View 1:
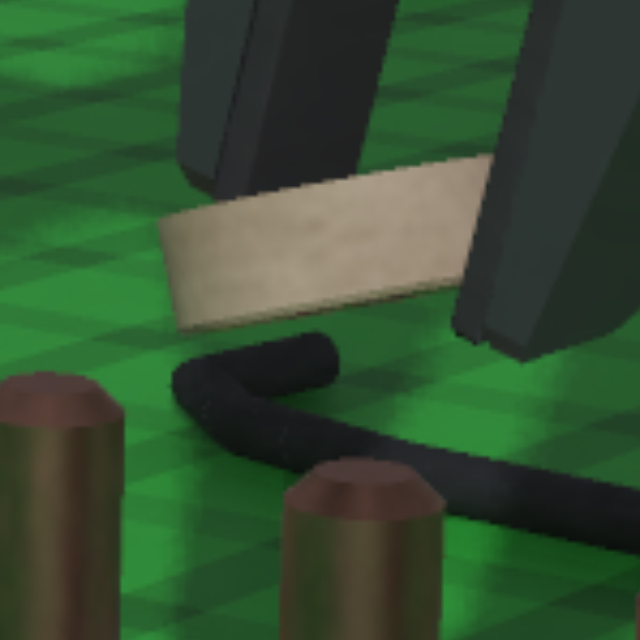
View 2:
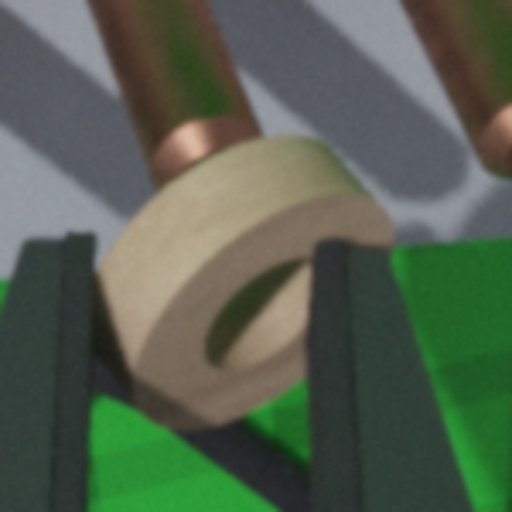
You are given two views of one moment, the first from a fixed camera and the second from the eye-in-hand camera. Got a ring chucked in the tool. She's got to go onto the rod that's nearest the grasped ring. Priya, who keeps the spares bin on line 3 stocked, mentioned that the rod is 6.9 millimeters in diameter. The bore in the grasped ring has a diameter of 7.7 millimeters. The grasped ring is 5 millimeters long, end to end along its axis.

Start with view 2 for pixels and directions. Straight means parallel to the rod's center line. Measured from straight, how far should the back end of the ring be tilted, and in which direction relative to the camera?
8°, toward the camera

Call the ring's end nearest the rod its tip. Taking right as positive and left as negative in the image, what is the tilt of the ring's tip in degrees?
-16°

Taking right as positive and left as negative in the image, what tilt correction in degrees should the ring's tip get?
16°

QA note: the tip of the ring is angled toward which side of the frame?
Left

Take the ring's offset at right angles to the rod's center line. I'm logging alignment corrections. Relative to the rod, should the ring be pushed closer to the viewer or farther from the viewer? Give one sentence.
It should be pushed farther from the viewer.

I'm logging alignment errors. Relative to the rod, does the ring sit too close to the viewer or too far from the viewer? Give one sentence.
It sits too close to the viewer.

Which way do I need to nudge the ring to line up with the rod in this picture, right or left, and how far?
Right, 2 mm
